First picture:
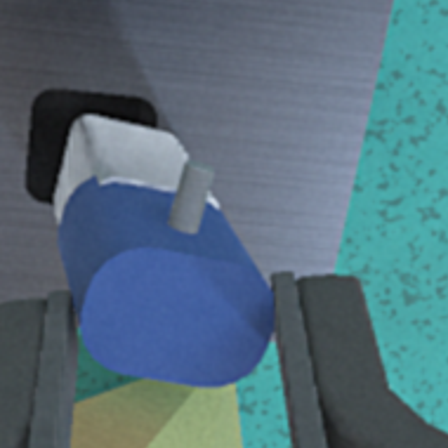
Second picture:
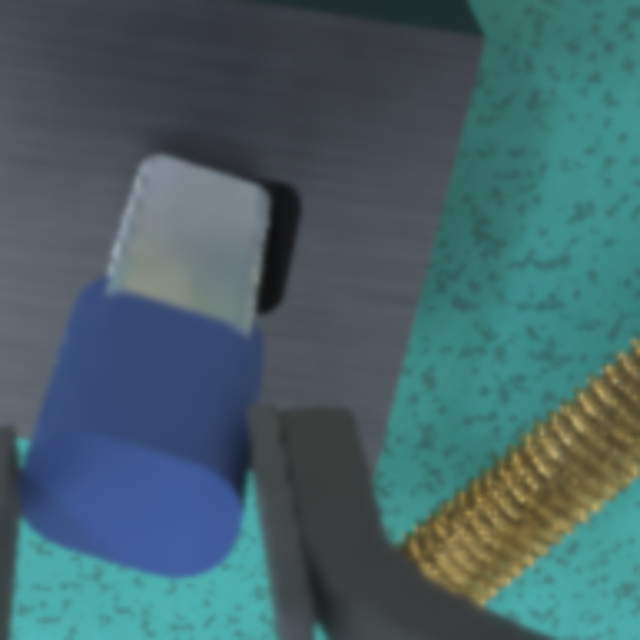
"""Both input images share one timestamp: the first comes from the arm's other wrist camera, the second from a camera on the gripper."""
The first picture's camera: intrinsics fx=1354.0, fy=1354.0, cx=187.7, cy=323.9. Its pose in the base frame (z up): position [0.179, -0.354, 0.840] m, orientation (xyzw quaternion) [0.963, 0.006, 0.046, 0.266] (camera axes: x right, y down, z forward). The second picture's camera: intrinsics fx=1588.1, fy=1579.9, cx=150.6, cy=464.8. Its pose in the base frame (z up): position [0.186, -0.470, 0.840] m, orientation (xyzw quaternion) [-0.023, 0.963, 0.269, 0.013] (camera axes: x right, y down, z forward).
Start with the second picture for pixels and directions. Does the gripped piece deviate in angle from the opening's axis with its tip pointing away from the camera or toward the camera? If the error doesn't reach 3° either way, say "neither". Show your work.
Tip at (192, 223)
30 mm back along its center line: (147, 422)
If it were straight, that would be at (185, 380)
The difference has a component of 45.9 px away from the camera
At about 11.74 px/mm, that's 45.9 / 11.74 = 3.9 mm
Its tail end leans asin(3.9 / 30) = 7° that way, so its tip points toward the camera
Final answer: toward
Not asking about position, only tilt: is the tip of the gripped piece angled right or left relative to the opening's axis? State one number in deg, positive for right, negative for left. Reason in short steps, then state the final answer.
Tip at (192, 223)
30 mm back along its center line: (147, 422)
If it were straight, that would be at (185, 380)
The difference has a component of 37.9 px left
At about 13.47 px/mm, that's 37.9 / 13.47 = 2.8 mm
Its tail end leans asin(2.8 / 30) = 5° that way, so its tip points right
Final answer: 5
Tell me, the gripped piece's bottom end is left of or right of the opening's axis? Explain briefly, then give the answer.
Tip at (192, 223), opening at (220, 243)
Gap along the axis ≈ 1.2 mm
Pushed straight in, it lands at (192, 218)
Its miss has a component of 28.7 px left
Scale that way ≈ 11.04 px/mm
Offset = 28.7 / 11.04 = 2.6 mm
Final answer: left
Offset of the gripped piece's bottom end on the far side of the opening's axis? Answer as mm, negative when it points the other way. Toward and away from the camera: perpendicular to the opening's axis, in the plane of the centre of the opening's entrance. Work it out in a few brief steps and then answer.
The second picture: tip at (192, 223), opening at (220, 243)
The first picture: tip at (115, 175), opening at (90, 151)
Let g be the gap along the axis, d the offset away from the second picture's camera, and s the offset to the right in the second picture
s ≈ -2.6 mm
In the second picture it looks -1.8 mm out along the axis: 0.39 g + 0.92 d + 0.02 s = -1.8
In the first picture it looks 2.7 mm out along the axis: 0.4 g - 0.92 d - 0.02 s = 2.7
Solving: g = 1.1 mm, d = -2.4 mm
Final answer: -2.4
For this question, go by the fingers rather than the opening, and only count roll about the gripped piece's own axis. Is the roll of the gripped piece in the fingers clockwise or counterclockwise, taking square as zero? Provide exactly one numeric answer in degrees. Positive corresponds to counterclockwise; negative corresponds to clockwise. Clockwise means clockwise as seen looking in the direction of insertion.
-20
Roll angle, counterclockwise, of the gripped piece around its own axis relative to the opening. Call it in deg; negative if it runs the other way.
-8
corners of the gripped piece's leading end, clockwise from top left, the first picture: (77, 114), (179, 137), (152, 234), (52, 213)
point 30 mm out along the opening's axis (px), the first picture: (98, 288)
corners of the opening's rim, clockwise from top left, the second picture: (157, 162), (307, 185), (279, 319), (137, 298)
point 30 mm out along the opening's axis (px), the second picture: (220, 401)
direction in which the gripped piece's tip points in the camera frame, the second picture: [0.13, -0.62, 0.77]
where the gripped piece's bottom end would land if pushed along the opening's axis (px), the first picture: (115, 171)
